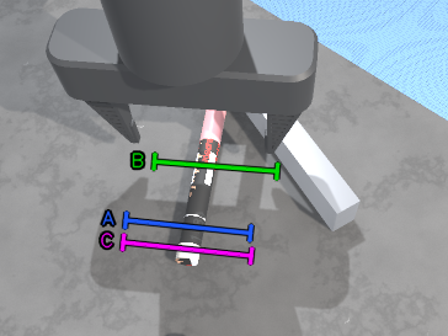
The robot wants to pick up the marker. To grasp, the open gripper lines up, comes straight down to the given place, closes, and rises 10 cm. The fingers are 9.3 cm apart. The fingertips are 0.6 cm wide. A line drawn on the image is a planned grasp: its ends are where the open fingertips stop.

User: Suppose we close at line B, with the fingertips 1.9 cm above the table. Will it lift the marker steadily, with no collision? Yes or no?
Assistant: No
